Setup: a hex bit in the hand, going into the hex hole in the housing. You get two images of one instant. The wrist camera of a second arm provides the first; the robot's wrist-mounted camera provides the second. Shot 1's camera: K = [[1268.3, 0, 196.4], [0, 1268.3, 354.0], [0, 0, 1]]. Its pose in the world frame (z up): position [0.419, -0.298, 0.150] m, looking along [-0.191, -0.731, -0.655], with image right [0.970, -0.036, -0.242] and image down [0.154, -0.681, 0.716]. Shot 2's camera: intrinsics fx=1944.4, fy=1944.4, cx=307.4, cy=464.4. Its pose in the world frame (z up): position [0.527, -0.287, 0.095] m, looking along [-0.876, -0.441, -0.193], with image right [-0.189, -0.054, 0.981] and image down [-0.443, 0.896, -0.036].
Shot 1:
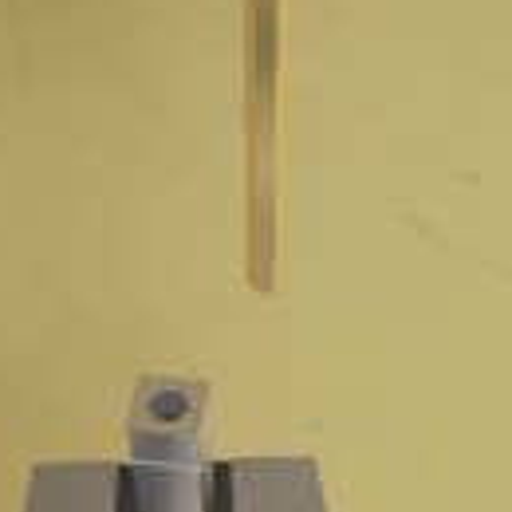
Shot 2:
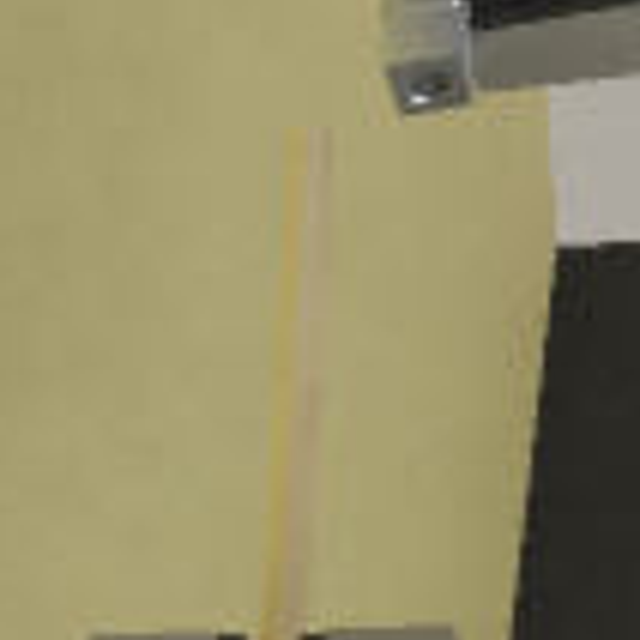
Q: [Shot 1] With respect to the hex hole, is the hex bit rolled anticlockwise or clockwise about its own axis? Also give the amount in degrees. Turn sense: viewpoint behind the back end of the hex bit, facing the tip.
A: Can't tell exactly from this view: somewhere between 9.0 degrees clockwise and 24.0 degrees anticlockwise. A closer look or another angle would help.
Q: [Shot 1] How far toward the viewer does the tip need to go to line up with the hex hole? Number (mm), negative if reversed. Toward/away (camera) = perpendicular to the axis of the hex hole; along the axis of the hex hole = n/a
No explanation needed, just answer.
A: 6.3
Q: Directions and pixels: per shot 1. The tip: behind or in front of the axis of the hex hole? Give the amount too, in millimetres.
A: 6.3 mm behind
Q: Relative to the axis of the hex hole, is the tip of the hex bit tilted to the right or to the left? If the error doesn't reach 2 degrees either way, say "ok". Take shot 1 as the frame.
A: ok
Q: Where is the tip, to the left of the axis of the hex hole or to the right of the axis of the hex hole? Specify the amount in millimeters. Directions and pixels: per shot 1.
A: 9.9 mm right
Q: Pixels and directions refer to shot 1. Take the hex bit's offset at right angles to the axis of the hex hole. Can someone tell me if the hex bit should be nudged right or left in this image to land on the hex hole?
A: It should be nudged left.
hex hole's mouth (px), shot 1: [168, 404]
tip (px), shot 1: [265, 284]
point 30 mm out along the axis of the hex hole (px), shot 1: [139, 173]
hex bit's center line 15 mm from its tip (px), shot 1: [265, 156]
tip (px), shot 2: [312, 134]
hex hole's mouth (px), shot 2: [429, 86]
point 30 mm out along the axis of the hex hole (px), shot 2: [447, 394]
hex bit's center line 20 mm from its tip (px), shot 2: [300, 350]
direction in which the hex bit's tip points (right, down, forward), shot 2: [0.05, -0.90, 0.44]
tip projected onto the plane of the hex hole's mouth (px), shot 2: [310, 43]
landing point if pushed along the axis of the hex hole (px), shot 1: [266, 346]
